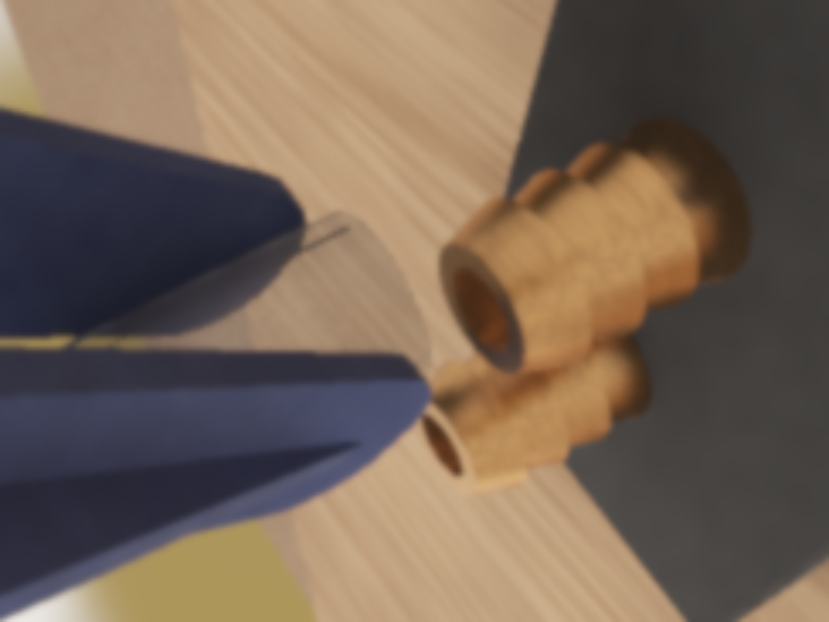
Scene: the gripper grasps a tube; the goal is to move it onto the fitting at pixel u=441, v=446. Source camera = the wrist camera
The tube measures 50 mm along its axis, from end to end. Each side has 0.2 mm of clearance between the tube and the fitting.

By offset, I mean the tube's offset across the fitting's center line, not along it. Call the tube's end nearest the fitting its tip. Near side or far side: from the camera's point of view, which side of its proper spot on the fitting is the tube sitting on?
Near side
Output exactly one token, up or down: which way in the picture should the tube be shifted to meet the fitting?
down
